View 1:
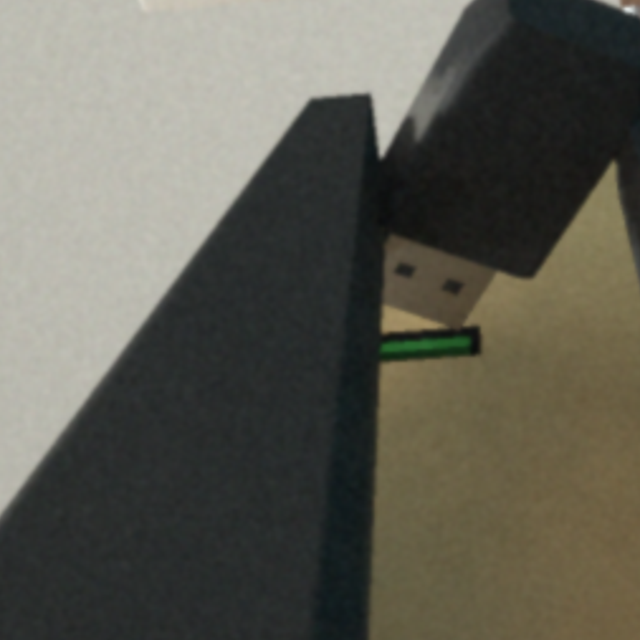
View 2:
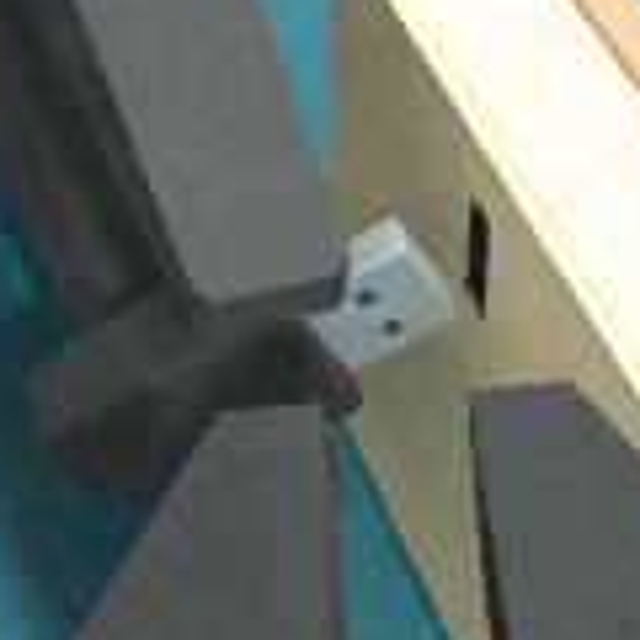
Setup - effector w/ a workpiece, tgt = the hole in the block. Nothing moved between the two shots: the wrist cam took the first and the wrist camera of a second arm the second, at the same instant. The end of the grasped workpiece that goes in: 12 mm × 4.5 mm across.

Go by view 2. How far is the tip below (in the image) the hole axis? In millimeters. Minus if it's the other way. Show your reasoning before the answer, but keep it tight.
Tip at [427, 268], hole at [478, 258]
Gap along the axis ≈ 5.5 mm
Pushed straight in, it lands at [481, 255]
Its miss has a component of 2.2 px up in the image
Scale that way ≈ 10.71 px/mm
Offset = 2.2 / 10.71 = 0.2 mm
So: -0.2
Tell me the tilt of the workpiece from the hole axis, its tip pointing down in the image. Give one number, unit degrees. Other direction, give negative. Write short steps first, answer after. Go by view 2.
Tip at [427, 268]
30 mm back along its center line: [153, 405]
If it were straight, that would be at [116, 344]
The difference has a component of 70.4 px down in the image
At about 10.82 px/mm, that's 70.4 / 10.82 = 6.5 mm
Its back end leans asin(6.5 / 30) = 13° that way, so its tip points up in the image
So: -13
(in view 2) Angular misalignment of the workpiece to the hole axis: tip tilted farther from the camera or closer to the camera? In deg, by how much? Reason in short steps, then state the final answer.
If it were straight, the workpiece would be seen about 73° from end-on
It's seen about 101° from end-on
Its back end leans 101 - 73 = 28° farther from the camera, so its tip points closer to the camera
So: 28° closer
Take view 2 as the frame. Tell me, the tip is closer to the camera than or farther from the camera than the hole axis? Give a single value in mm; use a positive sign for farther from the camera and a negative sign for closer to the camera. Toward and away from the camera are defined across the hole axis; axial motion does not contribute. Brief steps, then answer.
View 2: tip at [427, 268], hole at [478, 258]
View 1: tip at [407, 297], hole at [423, 344]
Let g be the gap along the axis, d the offset away from view 2's camera, and s the offset downward in view 2
s ≈ -0.2 mm
In view 2 it looks 4.8 mm out along the axis: 0.95 g + 0.32 d = 4.8
In view 1 it looks 4.8 mm out along the axis: 0.78 g - 0.47 d + 0.42 s = 4.8
Solving: g = 5.5 mm, d = -1.3 mm
So: -1.3
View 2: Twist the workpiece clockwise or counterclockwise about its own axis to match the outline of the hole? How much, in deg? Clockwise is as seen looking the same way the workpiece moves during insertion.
0°
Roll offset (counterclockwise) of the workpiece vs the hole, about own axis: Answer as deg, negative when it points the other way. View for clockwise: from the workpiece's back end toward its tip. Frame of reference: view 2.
0
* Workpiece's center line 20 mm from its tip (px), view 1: [488, 165]
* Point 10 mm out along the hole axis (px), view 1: [413, 265]
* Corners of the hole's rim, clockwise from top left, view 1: [366, 333], [480, 324], [482, 355], [364, 364]
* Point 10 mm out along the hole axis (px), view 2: [378, 282]
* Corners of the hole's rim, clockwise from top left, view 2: [471, 193], [492, 227], [484, 321], [464, 287]
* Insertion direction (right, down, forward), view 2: [0.95, -0.21, 0.23]
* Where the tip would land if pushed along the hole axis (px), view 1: [413, 340]
